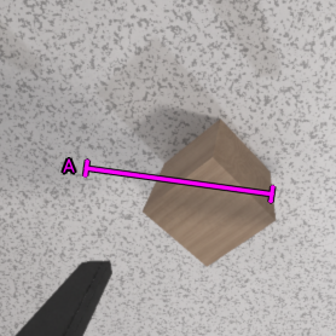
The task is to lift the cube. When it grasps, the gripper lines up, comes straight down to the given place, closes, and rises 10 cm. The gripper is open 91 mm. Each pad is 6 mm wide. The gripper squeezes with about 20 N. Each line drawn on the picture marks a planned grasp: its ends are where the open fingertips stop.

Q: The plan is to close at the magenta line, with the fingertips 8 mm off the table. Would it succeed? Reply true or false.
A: false
